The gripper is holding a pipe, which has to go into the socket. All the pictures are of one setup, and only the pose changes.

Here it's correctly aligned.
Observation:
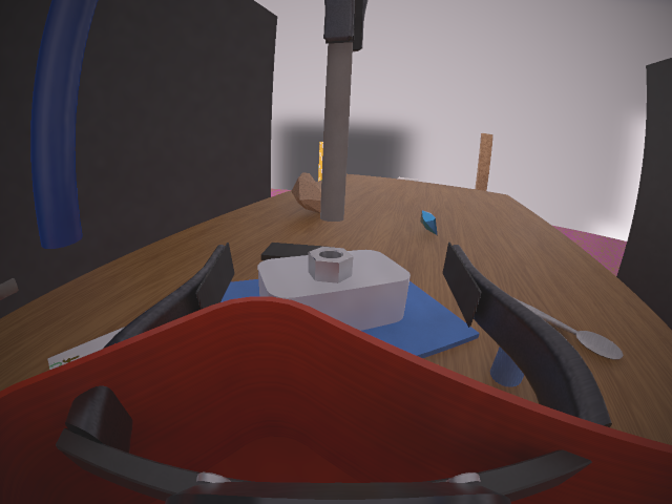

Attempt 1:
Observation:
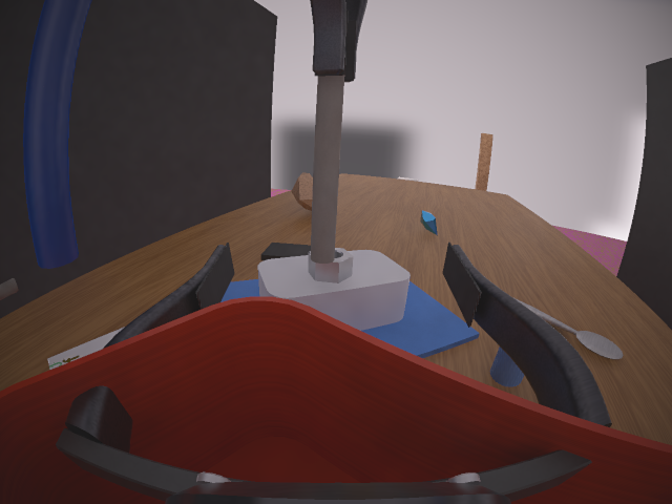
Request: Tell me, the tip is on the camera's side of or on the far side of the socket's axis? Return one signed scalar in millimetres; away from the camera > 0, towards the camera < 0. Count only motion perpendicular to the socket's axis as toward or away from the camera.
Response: -9.0
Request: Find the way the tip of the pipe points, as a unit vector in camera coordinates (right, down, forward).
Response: [-0.05, 0.93, 0.37]
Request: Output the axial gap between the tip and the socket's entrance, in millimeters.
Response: 0.3

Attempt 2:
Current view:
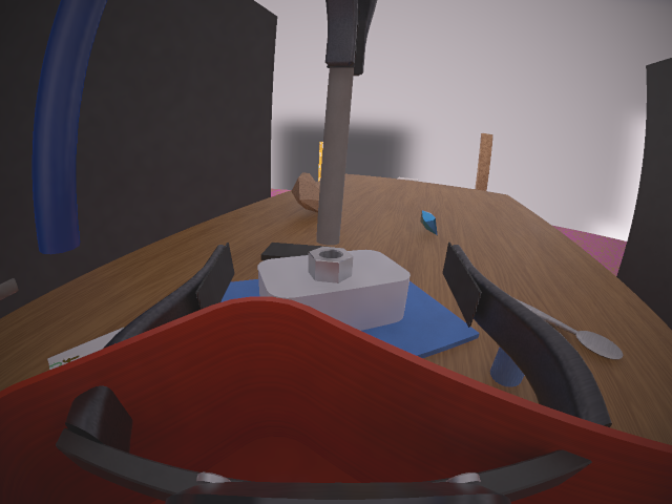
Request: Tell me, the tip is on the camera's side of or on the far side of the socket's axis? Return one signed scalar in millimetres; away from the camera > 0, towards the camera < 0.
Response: -1.1
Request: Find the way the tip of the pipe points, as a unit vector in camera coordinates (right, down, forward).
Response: [-0.08, 0.95, 0.31]
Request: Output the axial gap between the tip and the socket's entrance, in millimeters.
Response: 7.6

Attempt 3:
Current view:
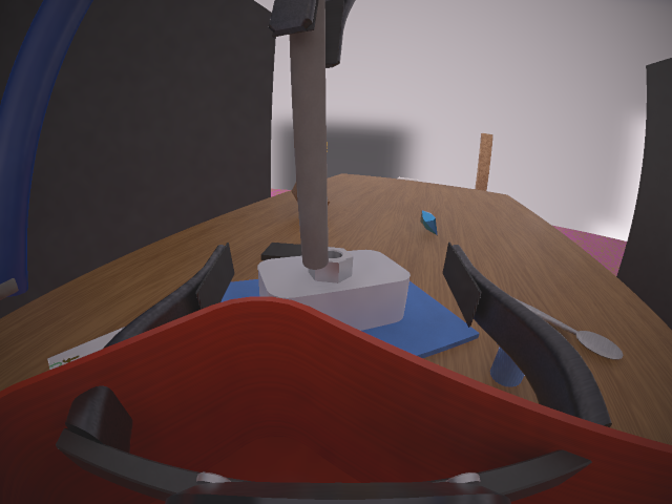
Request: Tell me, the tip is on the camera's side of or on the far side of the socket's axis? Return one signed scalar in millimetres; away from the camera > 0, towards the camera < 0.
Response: -22.5
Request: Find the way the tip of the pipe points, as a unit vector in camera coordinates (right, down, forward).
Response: [0.00, 0.80, 0.60]
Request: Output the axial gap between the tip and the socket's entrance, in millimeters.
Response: 4.3

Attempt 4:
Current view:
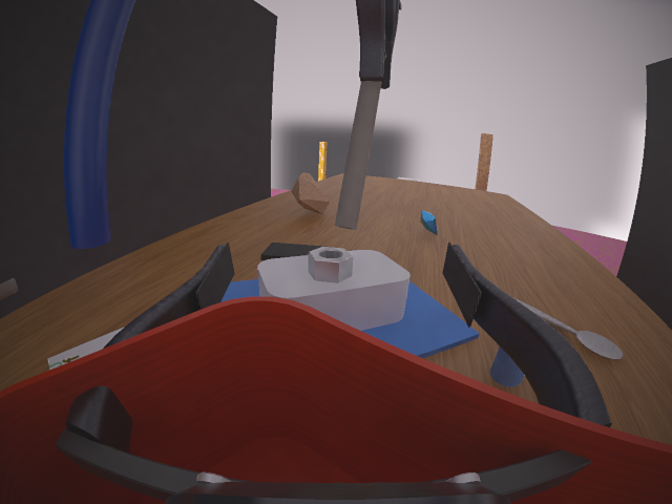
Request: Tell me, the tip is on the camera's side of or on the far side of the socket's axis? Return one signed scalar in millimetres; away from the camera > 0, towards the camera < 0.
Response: 6.3
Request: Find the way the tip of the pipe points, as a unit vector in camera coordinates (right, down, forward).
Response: [-0.18, 0.98, 0.03]
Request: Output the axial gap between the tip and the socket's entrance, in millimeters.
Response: 14.1

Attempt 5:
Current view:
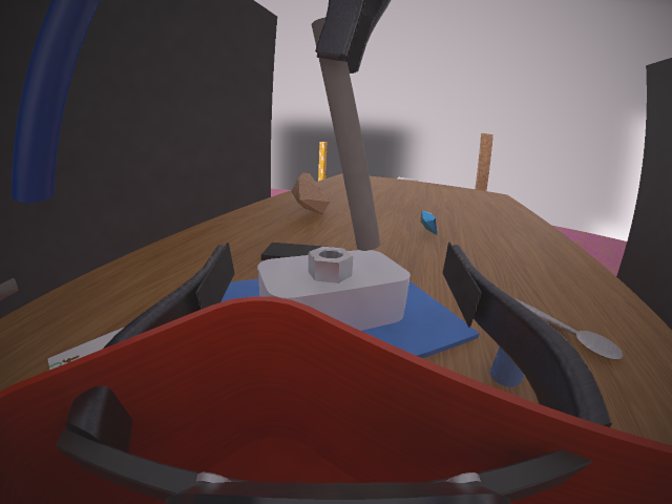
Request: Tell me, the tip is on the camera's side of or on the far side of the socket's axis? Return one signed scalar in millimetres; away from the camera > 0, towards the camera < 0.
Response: -7.5
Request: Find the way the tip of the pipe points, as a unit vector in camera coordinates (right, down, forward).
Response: [0.19, 0.91, 0.37]
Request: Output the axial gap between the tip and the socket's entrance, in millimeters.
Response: 8.9

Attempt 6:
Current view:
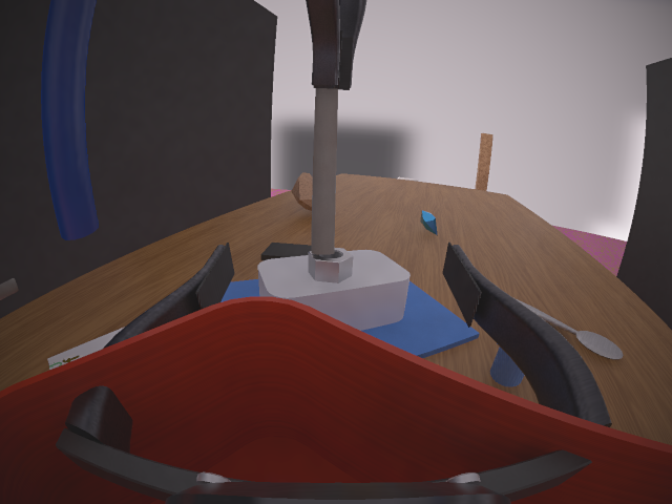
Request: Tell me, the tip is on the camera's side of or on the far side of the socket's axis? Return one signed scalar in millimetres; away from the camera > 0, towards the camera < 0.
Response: -3.4
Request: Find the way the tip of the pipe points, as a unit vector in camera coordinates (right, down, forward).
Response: [-0.02, 0.99, 0.14]
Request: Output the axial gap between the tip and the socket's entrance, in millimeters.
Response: 1.6

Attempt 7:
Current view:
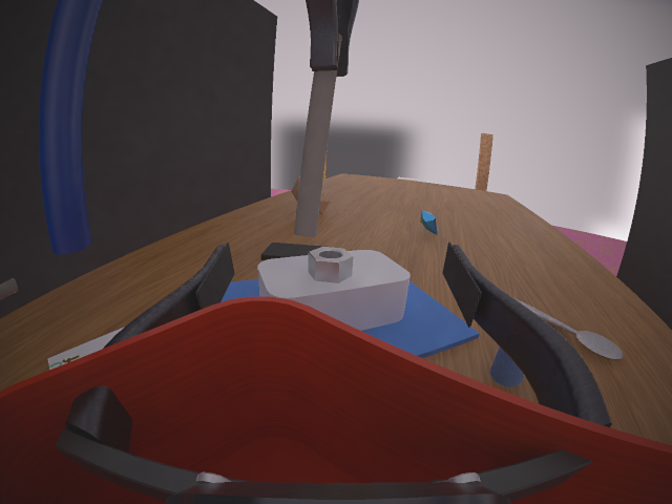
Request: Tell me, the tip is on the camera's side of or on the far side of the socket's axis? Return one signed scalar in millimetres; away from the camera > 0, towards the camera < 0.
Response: 3.9
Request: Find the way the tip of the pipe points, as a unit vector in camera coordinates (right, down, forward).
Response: [-0.12, 0.97, 0.23]
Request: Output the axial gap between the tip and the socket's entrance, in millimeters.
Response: 9.9
